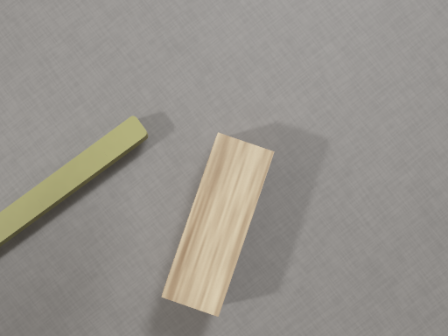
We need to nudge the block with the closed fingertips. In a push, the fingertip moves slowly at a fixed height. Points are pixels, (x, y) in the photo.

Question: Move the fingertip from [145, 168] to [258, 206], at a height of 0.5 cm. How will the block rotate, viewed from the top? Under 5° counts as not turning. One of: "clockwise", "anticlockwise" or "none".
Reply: clockwise
